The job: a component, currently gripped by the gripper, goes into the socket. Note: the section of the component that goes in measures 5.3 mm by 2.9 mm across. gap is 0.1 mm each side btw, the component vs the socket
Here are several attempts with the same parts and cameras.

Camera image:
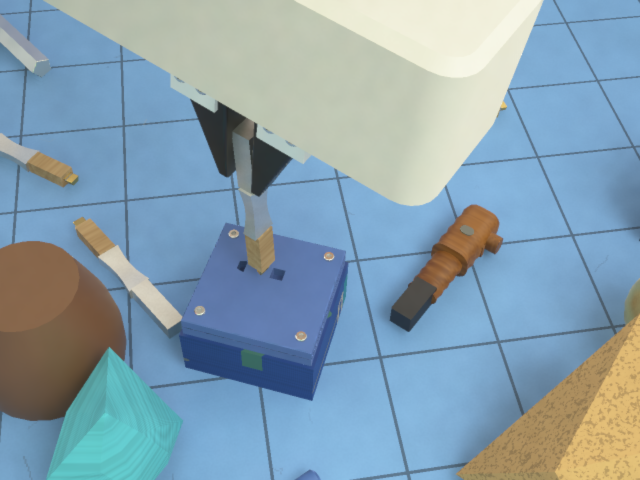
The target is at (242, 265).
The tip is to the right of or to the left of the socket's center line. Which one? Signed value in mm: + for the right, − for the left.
7.8
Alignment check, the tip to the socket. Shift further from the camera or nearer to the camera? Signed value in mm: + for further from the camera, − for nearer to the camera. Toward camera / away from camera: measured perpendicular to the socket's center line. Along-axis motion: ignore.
2.8
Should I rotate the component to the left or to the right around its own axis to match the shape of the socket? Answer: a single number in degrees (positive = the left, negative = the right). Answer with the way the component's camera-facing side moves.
-21
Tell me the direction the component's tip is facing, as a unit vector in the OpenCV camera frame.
[0.01, 0.63, 0.78]

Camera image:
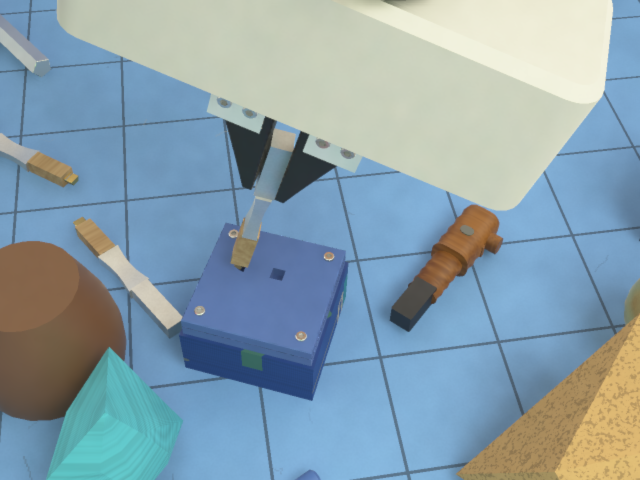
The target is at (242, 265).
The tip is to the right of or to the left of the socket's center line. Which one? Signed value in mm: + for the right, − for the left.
-1.4
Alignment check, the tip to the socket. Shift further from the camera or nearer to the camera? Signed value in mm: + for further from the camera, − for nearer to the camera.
-0.7
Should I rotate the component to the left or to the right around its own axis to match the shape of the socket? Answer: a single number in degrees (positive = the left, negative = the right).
10
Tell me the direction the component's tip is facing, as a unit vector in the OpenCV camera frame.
[-0.27, 0.55, 0.79]

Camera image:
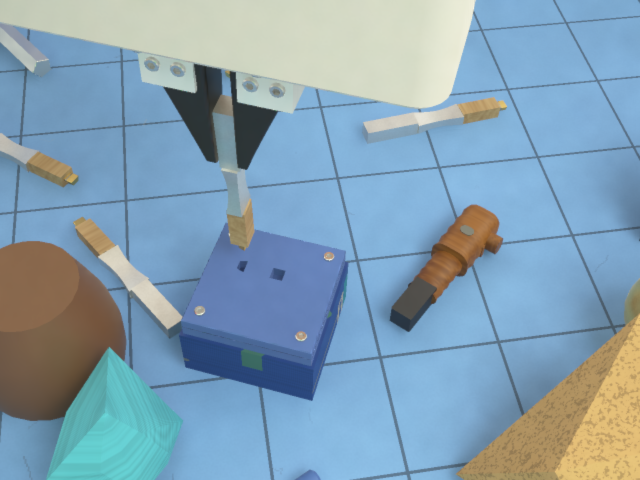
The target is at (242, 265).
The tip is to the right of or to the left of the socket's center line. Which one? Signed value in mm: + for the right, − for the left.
1.1
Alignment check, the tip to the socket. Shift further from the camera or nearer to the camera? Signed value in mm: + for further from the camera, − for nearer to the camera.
-2.9
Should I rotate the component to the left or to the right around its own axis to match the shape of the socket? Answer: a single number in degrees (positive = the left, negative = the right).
0
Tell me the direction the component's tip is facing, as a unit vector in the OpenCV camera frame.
[-0.01, 0.58, 0.81]

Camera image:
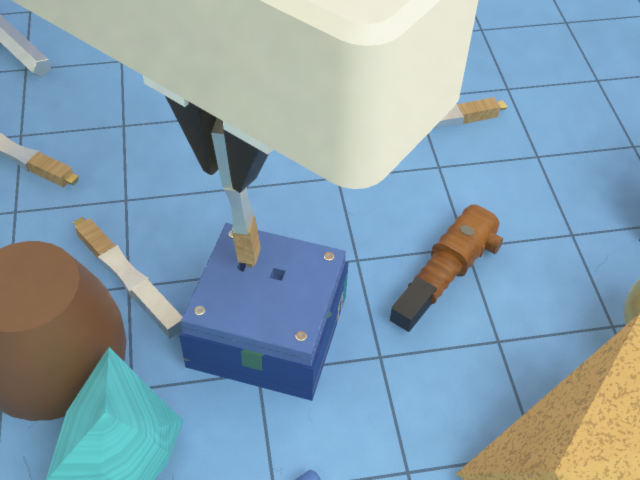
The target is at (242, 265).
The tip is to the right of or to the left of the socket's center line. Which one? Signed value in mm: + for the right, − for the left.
3.4
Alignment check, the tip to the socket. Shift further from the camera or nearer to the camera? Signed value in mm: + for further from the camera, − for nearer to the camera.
1.5
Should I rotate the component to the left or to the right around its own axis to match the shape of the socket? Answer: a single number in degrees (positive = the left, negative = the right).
4
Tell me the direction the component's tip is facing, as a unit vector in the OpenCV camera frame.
[0.04, 0.60, 0.80]

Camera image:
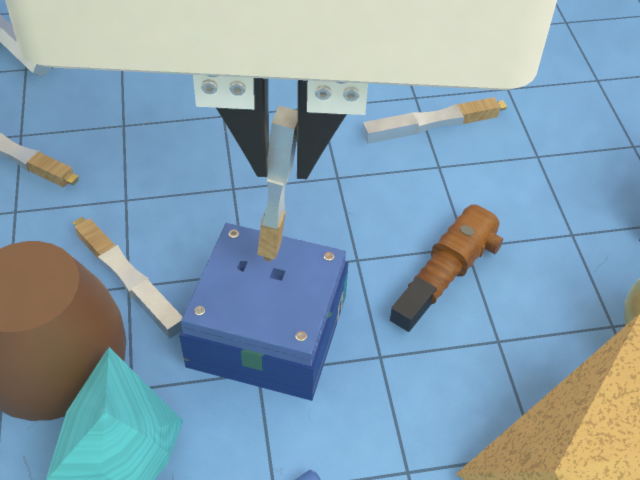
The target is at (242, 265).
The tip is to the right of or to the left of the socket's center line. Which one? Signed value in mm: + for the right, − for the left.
10.2
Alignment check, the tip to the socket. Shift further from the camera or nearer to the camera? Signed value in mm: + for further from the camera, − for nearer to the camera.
4.0
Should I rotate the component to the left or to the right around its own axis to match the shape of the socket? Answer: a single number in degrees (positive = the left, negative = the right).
1
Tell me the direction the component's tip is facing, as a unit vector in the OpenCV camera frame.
[-0.12, 0.59, 0.80]

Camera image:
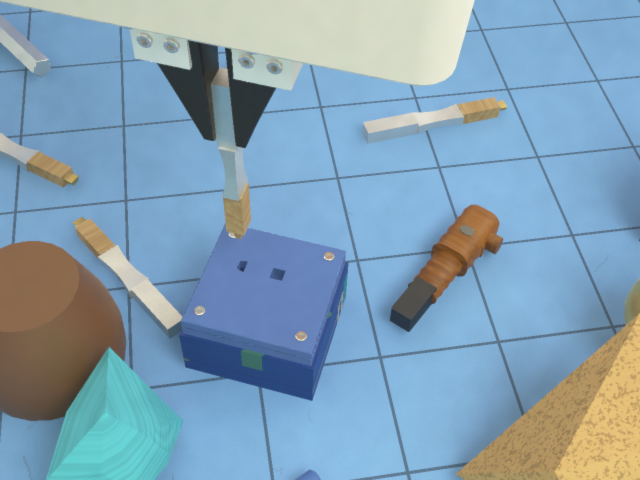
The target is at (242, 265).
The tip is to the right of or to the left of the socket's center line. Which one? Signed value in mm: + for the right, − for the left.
0.0
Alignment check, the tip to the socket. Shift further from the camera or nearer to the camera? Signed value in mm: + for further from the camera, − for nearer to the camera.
0.0
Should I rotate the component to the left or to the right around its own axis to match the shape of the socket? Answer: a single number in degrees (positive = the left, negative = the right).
0
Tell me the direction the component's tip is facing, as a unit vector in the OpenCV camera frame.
[-0.02, 0.62, 0.78]

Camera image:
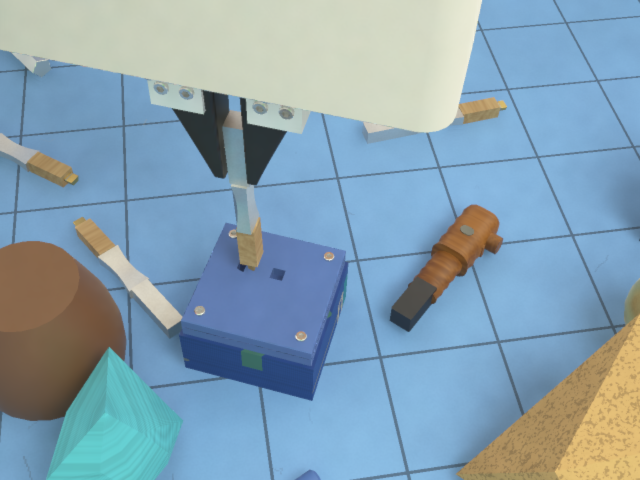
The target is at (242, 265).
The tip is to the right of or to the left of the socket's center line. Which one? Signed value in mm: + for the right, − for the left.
4.1
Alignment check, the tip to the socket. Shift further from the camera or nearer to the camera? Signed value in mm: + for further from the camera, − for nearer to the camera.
1.1
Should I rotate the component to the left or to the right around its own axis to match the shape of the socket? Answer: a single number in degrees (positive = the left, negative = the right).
1
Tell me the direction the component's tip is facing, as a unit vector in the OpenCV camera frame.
[0.01, 0.65, 0.76]

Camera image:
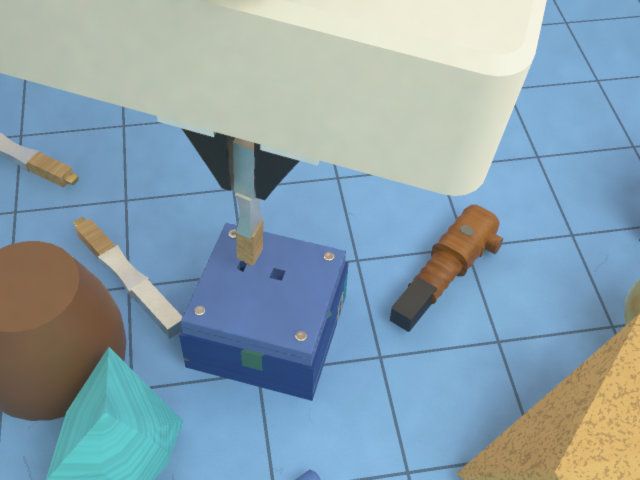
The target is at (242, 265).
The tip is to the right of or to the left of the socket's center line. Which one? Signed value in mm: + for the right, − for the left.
3.2
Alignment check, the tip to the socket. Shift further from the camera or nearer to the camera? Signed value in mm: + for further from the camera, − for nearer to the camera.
5.0
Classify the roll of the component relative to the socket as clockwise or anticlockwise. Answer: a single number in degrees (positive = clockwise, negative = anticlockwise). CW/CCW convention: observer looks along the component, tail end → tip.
8
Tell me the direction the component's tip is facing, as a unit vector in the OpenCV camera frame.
[-0.07, 0.51, 0.86]
